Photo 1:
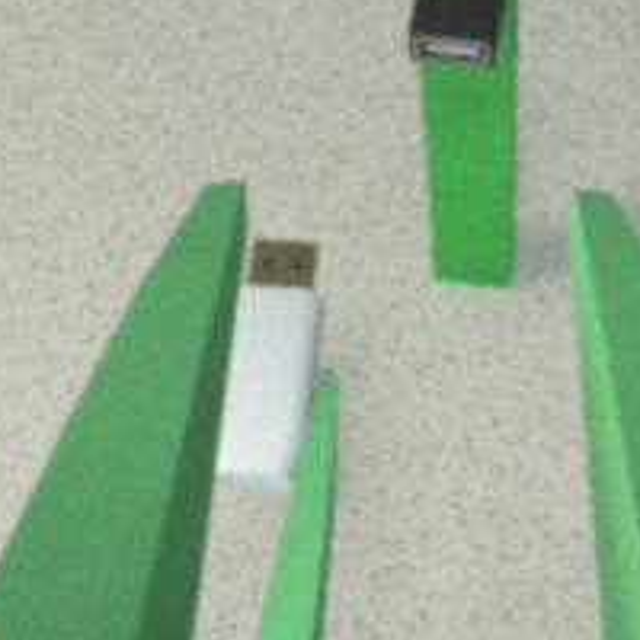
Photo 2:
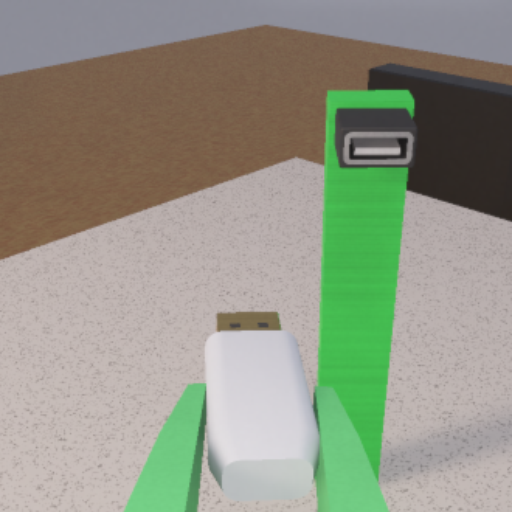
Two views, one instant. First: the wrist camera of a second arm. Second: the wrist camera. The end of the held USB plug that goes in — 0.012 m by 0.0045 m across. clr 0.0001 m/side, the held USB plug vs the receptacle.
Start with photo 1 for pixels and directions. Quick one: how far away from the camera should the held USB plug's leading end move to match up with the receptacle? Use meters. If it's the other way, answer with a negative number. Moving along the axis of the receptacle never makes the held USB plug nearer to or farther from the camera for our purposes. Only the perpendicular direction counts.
-0.0290
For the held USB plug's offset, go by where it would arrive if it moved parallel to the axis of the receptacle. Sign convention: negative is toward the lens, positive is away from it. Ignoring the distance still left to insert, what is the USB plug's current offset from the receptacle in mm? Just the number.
29.0
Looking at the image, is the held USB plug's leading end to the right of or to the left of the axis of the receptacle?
left
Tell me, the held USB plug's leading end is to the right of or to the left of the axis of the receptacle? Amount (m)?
left, 0.0223 m
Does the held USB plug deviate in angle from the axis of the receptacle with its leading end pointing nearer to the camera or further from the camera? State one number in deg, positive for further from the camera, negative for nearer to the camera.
3.0
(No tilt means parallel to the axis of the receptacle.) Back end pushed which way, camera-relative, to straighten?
Away from the camera.
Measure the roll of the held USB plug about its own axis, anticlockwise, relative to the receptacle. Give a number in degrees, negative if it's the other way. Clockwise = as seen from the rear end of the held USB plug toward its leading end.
-1.8
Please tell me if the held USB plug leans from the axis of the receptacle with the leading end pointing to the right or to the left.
left
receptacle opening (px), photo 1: (451, 51)
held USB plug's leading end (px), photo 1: (286, 246)
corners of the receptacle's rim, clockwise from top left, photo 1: (417, 40), (484, 46), (484, 62), (419, 56)
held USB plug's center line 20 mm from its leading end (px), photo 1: (273, 337)
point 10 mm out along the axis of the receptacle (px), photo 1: (443, 94)
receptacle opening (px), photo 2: (378, 148)
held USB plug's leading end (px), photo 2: (247, 321)
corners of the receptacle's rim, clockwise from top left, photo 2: (349, 137), (408, 137), (406, 159), (348, 159)
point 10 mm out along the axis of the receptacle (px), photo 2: (383, 164)
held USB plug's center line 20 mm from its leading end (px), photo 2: (254, 375)
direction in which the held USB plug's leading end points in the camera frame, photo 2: [-0.08, -0.52, 0.85]
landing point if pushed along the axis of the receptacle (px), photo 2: (250, 254)
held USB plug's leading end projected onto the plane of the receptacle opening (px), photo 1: (318, 115)
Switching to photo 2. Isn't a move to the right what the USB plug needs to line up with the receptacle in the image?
Yes
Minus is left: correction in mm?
30.4 mm
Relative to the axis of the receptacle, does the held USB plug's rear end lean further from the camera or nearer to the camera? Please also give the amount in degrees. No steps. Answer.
nearer, 1.4°
